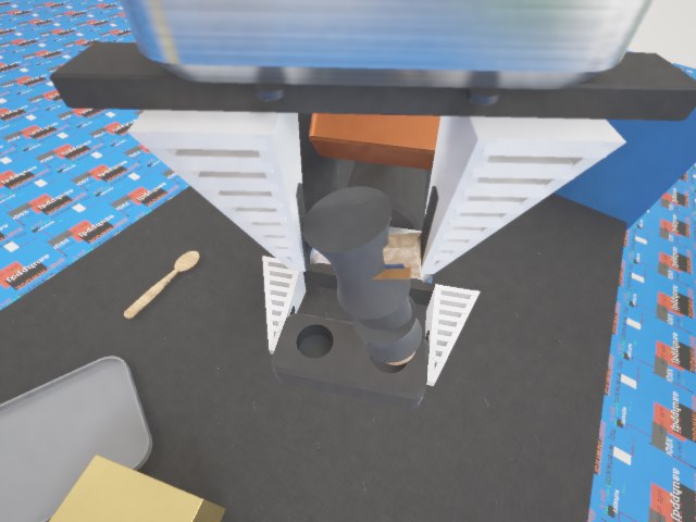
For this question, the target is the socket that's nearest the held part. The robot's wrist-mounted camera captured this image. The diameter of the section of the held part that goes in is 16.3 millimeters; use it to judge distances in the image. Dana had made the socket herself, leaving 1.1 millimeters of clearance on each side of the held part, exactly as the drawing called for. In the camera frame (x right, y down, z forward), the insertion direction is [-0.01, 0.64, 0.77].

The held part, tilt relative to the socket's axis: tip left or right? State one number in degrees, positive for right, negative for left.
16.4
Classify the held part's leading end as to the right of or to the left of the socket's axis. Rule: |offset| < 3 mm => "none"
none
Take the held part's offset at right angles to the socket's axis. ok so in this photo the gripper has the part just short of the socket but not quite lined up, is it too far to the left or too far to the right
too far to the right
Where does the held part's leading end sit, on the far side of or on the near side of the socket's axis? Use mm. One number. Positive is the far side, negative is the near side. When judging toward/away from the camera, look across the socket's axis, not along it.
-8.8
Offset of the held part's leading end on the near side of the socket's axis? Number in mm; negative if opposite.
8.8
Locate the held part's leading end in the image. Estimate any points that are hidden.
(396, 347)
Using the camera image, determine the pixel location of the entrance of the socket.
(389, 354)
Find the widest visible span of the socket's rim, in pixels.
39
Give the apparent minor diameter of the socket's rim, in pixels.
35
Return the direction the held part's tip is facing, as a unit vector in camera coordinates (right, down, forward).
[0.28, 0.63, 0.72]
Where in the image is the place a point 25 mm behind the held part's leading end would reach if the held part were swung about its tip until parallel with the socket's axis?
(404, 315)
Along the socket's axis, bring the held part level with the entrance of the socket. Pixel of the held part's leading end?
(389, 373)
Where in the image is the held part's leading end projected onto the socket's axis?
(395, 327)
